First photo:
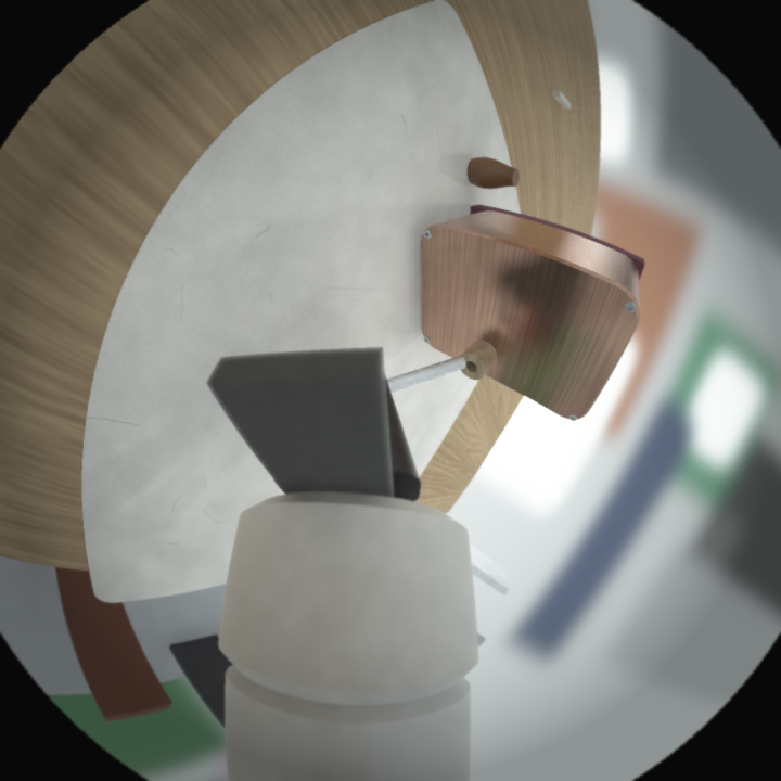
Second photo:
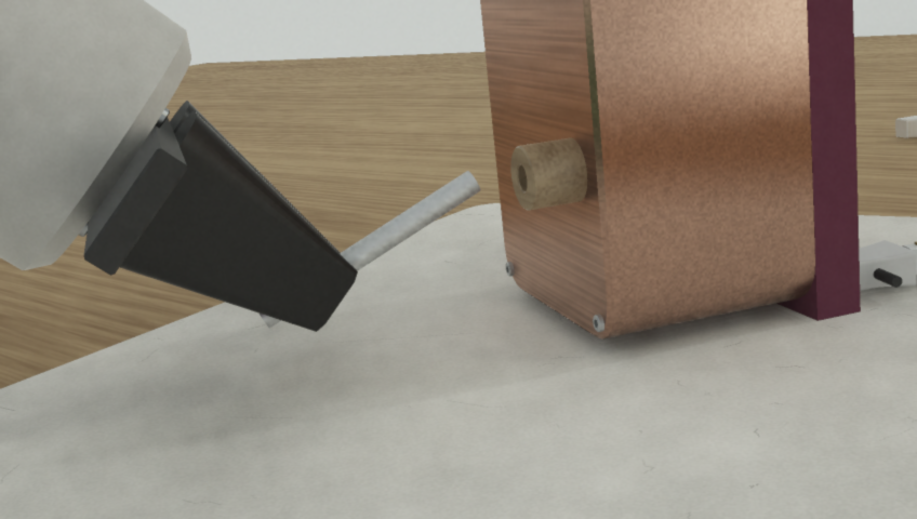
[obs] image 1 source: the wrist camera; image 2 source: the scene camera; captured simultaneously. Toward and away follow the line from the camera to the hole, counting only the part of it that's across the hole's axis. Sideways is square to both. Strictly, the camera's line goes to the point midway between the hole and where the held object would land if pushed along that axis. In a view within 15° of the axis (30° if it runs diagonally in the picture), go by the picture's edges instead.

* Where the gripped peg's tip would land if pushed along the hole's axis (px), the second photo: x=508, y=175
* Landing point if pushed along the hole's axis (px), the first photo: x=472, y=352
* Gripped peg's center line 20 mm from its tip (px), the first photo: x=420, y=375

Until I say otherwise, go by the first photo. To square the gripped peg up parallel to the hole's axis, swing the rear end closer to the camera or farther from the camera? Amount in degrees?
10 deg closer
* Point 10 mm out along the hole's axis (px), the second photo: x=480, y=185

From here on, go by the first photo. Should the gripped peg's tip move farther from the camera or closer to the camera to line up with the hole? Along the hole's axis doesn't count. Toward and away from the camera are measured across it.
Farther
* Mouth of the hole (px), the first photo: x=470, y=367
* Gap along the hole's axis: 0.0087 m

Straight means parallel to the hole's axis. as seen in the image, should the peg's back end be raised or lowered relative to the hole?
it should be lowered.

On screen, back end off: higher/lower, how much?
Higher, 22°
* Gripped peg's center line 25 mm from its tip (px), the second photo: x=384, y=239
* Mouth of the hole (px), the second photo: x=521, y=178
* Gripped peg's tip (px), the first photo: x=462, y=361
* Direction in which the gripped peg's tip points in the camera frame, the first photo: [0.92, -0.31, 0.25]
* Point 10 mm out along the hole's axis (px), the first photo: x=459, y=378
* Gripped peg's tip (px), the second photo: x=473, y=180
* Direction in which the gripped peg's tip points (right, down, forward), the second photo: [0.83, -0.55, 0.12]
